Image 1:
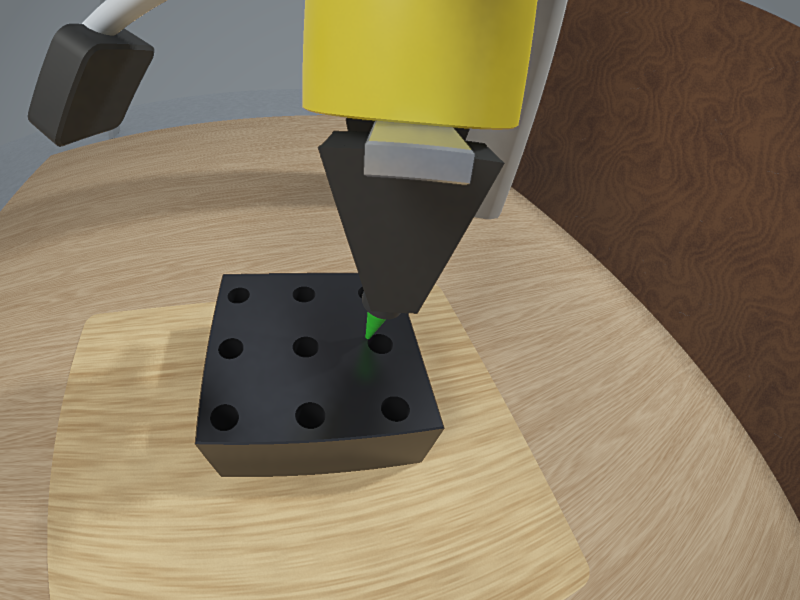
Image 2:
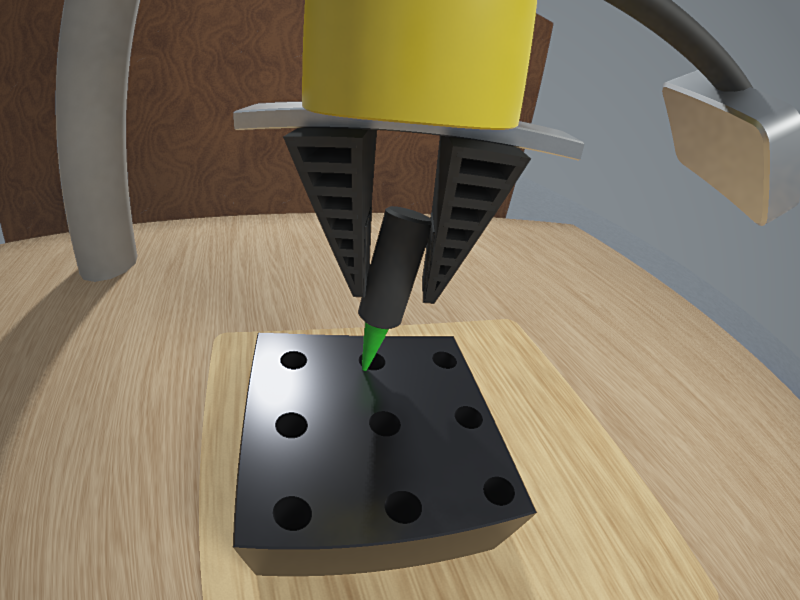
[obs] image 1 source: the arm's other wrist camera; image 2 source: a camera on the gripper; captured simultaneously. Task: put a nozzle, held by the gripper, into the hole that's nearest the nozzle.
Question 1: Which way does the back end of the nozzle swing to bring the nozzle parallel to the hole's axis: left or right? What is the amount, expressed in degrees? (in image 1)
8° left

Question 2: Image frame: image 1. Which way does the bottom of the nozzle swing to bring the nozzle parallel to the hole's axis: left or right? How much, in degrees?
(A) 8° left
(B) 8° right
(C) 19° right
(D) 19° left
B

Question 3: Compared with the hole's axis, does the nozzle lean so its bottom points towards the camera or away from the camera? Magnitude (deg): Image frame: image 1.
6° away

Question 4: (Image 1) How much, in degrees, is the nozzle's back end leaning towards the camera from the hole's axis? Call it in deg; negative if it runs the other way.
+6

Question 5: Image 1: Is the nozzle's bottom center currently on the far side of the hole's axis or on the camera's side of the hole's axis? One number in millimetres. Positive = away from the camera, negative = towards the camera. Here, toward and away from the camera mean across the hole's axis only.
+2.2

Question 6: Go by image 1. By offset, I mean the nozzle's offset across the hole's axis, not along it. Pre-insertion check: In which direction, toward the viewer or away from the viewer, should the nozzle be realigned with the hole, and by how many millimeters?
Toward the viewer, 2.2 mm

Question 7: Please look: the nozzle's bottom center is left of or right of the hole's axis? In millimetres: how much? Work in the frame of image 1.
6.2 mm left

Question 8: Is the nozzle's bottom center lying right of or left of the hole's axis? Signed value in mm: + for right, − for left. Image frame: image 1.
-6.2
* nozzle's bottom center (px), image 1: (367, 337)
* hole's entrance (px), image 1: (380, 343)
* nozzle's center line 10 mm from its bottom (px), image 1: (373, 324)
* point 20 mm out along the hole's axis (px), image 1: (387, 313)
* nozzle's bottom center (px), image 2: (364, 368)
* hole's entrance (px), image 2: (372, 360)
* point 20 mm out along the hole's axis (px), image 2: (378, 324)
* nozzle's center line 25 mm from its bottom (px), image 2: (379, 318)
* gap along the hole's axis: 0.3 mm
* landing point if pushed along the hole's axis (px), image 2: (364, 369)
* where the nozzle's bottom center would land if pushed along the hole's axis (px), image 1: (367, 337)

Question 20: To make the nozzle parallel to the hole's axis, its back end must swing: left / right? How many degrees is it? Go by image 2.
6° left

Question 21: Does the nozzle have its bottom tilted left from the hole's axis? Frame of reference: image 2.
yes
